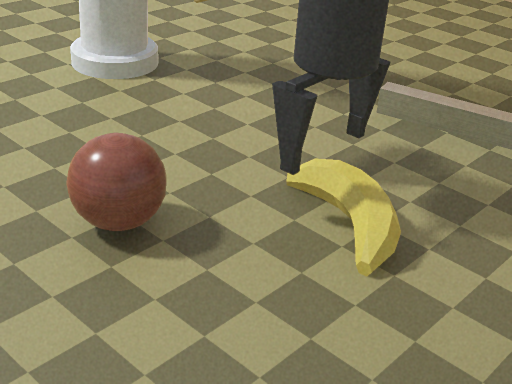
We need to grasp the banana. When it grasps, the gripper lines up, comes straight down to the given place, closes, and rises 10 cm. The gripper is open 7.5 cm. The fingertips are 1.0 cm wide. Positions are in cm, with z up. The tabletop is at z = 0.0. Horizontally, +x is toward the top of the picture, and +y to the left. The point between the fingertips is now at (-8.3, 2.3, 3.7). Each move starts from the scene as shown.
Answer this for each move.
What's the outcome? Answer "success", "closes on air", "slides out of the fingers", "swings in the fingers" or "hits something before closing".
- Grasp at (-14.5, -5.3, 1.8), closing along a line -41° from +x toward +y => closes on air
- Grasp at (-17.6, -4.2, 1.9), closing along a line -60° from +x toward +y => closes on air
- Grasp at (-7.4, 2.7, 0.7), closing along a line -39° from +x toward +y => success
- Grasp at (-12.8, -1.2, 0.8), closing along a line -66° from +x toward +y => success
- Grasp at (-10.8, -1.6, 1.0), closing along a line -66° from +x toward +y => success
